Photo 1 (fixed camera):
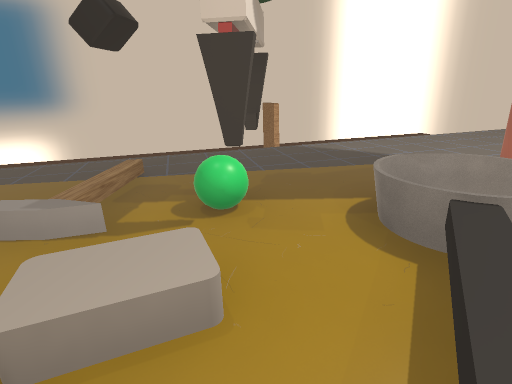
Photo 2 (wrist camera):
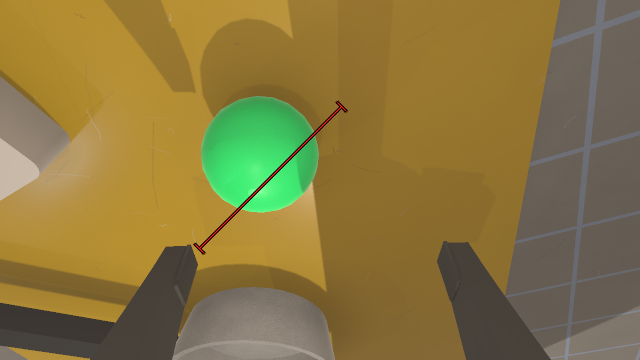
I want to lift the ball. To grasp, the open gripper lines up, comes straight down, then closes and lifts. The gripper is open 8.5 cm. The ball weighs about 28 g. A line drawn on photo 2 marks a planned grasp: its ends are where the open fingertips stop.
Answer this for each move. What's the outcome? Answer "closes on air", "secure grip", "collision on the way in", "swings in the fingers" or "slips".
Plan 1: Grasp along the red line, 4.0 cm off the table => slips
